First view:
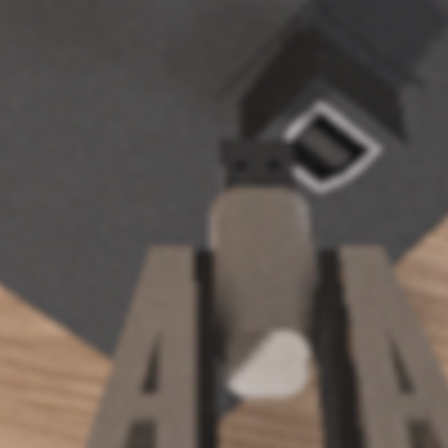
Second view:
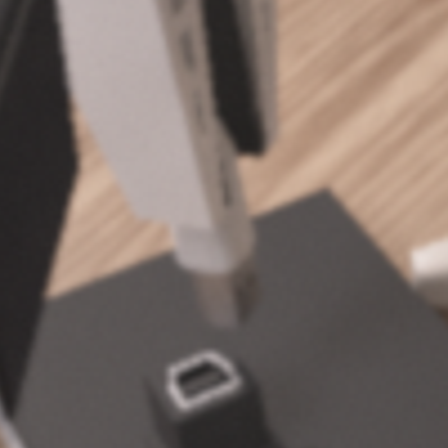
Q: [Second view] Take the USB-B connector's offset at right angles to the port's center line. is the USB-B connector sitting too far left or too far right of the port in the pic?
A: too far right

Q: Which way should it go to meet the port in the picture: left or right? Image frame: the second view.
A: Left

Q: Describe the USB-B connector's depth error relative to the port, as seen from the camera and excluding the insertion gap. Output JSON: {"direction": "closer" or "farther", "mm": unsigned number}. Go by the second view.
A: {"direction": "farther", "mm": 5}

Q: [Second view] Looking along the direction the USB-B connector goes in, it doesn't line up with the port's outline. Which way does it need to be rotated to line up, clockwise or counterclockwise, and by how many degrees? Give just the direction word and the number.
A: clockwise 40.1

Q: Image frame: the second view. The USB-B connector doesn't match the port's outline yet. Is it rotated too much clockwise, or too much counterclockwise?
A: It's rotated too much counterclockwise.

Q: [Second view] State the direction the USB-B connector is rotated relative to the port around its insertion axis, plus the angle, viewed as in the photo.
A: counterclockwise, 40.1°
